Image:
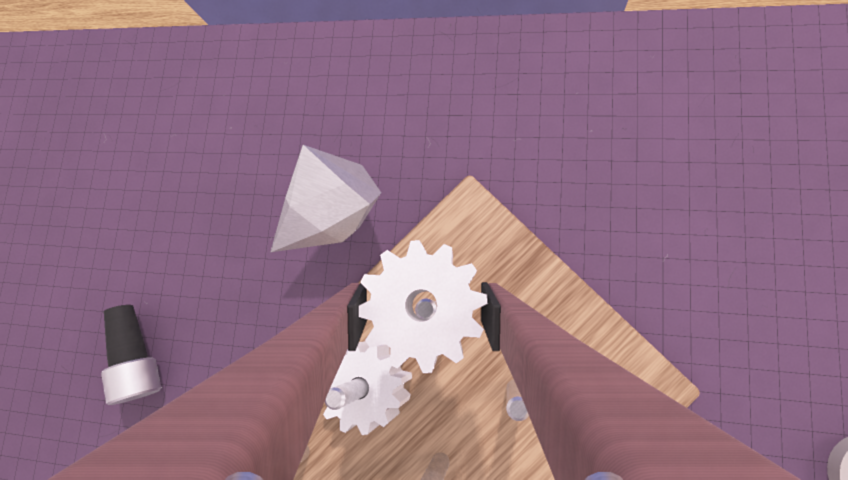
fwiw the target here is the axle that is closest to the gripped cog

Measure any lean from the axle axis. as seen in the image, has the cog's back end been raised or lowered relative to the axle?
it's been lowered.
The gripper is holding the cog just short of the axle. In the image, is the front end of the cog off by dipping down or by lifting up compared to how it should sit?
up
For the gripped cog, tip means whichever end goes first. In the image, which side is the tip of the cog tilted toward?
Left
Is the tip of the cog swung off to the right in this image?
No.
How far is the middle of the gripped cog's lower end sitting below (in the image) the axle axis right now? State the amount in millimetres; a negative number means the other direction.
-0.9
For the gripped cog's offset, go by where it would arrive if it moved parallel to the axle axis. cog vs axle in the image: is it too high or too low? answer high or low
high
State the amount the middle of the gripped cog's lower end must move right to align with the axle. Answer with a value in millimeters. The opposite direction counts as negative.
-2.7
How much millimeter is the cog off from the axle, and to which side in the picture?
2.7 mm to the right
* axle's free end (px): (425, 309)
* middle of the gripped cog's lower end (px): (426, 305)
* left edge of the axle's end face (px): (417, 309)
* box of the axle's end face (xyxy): [417, 301, 433, 317]
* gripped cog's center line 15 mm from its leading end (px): (423, 305)
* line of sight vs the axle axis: 10°
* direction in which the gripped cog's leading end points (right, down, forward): [0.07, 0.14, 0.99]
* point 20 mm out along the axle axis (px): (415, 307)
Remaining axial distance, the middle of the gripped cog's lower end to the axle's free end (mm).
Hard to tell when looking along the axis: probably 9 to 28 mm. A look from the side would settle it.
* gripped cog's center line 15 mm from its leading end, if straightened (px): (418, 303)
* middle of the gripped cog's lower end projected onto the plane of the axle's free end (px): (432, 307)
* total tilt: 6°
